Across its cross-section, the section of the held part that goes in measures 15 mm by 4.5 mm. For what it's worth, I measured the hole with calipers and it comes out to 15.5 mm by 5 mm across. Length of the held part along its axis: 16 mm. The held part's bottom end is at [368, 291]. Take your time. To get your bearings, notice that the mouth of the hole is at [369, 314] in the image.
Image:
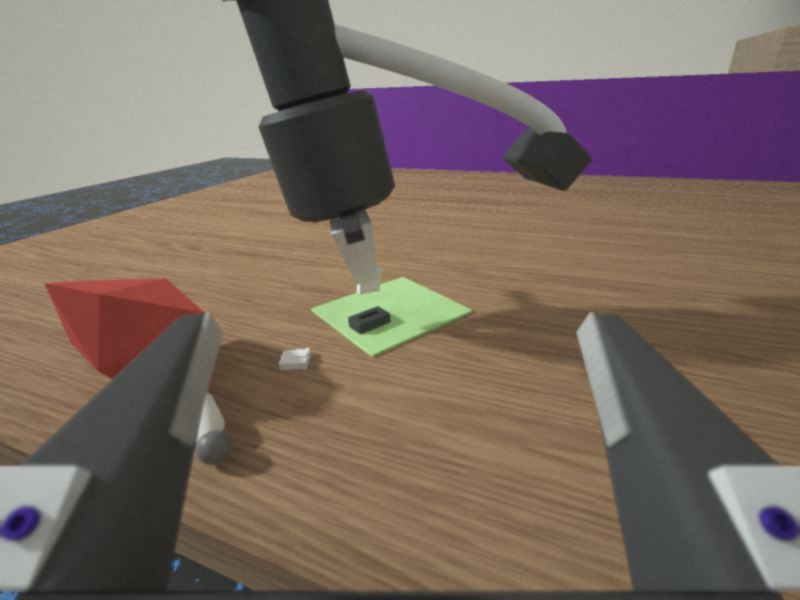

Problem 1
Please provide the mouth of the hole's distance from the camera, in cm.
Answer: 29.3 cm

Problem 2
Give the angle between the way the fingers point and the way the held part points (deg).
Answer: 17 deg

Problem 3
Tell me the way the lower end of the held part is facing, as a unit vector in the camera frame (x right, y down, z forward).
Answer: [-0.06, 0.88, 0.46]

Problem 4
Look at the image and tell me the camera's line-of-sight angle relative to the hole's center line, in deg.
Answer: 62 deg

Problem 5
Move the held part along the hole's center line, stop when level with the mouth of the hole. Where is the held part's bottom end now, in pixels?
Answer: [370, 316]

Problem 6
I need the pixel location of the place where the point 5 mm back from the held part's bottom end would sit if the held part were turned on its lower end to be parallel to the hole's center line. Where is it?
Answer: [368, 285]

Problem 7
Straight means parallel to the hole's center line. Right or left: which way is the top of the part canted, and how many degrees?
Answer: Right, 6 degrees

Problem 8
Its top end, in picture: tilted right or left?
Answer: right

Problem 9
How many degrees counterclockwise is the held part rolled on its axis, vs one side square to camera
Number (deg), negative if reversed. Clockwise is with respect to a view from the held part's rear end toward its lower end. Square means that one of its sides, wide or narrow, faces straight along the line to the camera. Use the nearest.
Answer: 26

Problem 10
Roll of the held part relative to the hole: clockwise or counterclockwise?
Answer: clockwise

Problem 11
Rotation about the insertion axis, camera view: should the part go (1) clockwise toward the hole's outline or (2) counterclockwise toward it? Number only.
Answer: 2

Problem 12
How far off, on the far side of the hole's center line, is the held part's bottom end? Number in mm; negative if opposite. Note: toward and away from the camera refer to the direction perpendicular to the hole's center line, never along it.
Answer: -1.6

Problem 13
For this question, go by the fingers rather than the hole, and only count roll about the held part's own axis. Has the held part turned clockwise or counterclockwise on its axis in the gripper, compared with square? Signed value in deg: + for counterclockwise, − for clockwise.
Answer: 19
